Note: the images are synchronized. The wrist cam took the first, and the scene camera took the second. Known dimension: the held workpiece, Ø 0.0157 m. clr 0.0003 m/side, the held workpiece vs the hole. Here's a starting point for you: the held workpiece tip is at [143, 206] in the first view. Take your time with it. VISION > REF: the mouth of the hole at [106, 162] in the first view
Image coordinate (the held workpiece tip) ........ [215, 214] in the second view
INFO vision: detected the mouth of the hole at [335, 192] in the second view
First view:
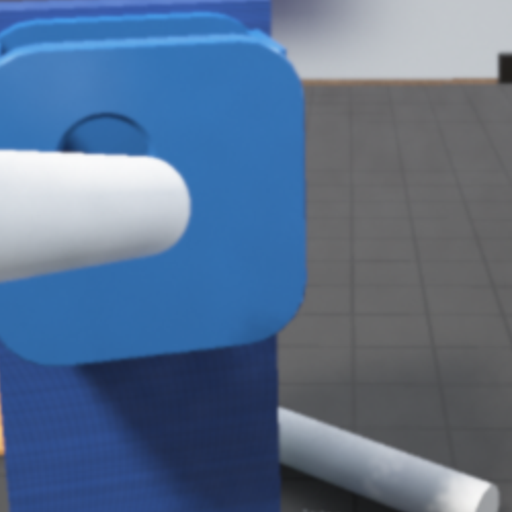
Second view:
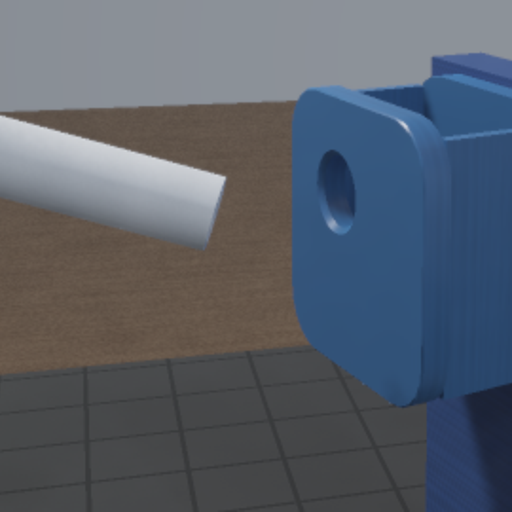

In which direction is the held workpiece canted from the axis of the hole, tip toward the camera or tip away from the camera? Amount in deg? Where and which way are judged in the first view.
24 deg away

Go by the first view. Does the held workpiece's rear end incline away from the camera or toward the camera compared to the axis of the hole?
Toward

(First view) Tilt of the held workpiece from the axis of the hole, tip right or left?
Right

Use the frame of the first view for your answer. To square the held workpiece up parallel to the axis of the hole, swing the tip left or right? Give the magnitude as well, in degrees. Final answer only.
23 deg left

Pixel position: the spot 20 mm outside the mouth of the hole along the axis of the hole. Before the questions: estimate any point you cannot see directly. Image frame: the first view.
[114, 192]

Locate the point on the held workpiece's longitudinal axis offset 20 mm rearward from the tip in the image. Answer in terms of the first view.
[87, 210]

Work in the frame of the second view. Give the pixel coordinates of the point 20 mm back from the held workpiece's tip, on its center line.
[118, 188]

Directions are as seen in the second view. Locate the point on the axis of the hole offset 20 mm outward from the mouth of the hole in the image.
[251, 204]

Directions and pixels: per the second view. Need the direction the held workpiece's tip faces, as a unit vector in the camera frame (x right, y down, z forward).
[0.95, 0.28, 0.14]

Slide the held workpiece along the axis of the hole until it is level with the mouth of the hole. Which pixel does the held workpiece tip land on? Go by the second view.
[344, 195]

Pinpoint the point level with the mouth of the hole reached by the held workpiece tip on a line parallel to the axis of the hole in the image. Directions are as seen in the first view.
[126, 159]

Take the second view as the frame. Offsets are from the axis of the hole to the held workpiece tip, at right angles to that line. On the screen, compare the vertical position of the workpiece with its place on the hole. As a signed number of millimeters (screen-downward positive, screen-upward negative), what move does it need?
-0.9 mm

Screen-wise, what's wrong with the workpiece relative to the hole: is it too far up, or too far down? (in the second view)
It's too far down on the screen.

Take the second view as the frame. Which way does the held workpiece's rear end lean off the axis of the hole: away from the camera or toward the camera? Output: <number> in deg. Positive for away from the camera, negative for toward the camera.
24

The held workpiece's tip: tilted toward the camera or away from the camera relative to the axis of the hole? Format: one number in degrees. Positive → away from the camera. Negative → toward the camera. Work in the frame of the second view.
-24
